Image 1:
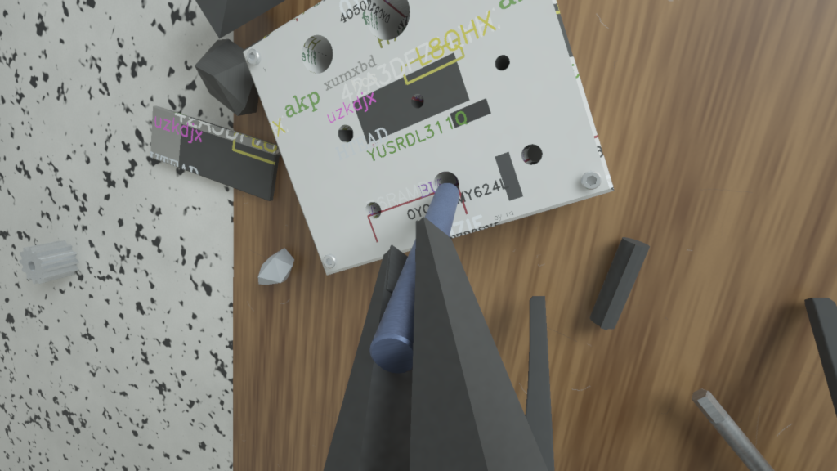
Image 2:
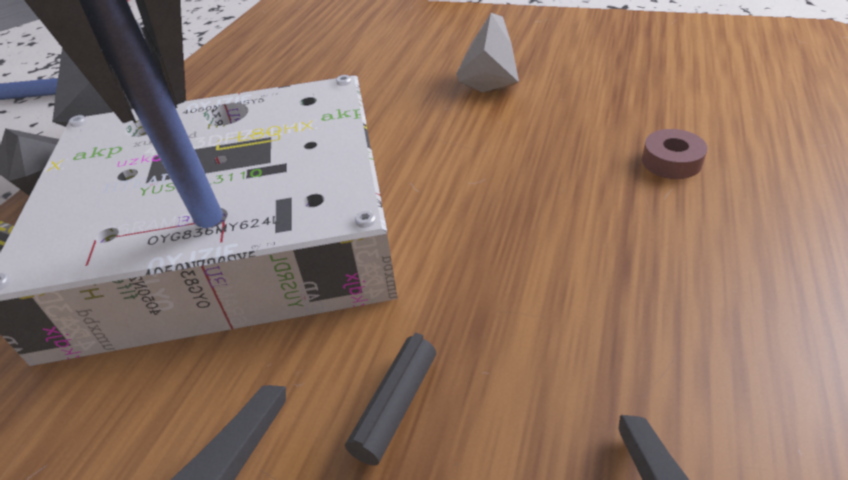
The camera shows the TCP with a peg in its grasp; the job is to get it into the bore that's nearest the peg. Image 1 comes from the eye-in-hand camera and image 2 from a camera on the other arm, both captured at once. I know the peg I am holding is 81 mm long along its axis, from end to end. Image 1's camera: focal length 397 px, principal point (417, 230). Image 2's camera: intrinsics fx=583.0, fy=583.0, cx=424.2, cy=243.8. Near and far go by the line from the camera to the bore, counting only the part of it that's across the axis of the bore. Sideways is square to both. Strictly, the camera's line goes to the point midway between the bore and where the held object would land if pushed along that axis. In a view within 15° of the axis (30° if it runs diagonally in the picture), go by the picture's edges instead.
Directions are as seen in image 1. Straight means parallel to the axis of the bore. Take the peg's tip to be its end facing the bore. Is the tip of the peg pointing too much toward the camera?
No
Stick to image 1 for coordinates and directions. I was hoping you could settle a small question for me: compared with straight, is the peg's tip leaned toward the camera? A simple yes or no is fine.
No
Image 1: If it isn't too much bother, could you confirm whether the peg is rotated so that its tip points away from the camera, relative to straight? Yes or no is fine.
Yes
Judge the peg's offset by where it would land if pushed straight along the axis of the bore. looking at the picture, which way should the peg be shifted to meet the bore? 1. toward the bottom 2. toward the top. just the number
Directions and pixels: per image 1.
2
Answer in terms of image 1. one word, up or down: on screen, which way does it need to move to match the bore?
up
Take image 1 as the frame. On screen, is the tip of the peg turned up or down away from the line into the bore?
up
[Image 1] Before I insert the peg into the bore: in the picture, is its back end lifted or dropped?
Dropped
